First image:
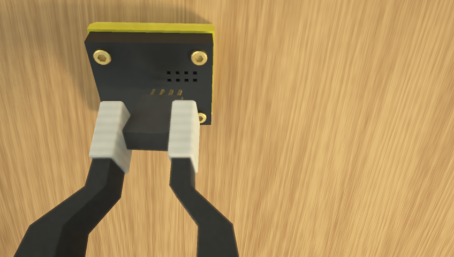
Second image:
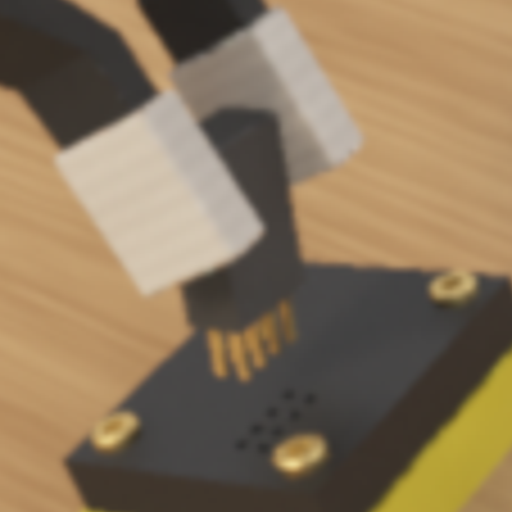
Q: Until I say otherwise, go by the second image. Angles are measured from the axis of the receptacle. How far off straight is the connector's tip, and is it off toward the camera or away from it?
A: 3°, toward the camera
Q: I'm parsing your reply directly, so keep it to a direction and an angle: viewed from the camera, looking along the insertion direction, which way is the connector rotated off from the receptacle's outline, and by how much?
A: counterclockwise 4°
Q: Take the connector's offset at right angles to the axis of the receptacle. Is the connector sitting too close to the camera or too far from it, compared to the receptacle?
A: Too far
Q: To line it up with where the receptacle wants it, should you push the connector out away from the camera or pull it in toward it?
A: Pull in
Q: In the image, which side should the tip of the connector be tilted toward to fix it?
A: Right
